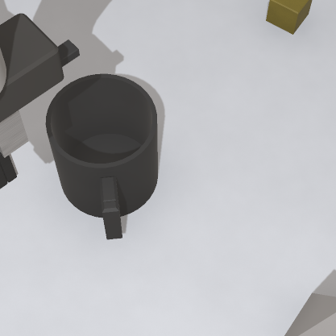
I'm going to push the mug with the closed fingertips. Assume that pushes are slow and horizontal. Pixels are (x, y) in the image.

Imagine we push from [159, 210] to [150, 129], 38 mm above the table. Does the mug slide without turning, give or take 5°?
No.
